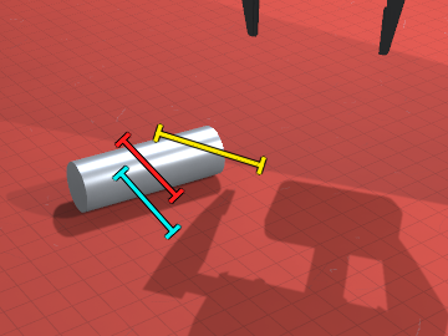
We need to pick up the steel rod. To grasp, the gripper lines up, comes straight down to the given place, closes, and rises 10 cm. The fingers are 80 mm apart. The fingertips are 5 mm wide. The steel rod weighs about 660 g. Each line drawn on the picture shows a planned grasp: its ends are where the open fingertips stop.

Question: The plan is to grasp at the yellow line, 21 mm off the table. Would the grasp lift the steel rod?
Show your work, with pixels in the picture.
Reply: Open fingertips: (158, 133) and (261, 165)
Way in: clear.
The fingers overlap it by 13 mm from their tips.
They meet a corner or a slope.
That's too steep for friction to hold.
Answer: No
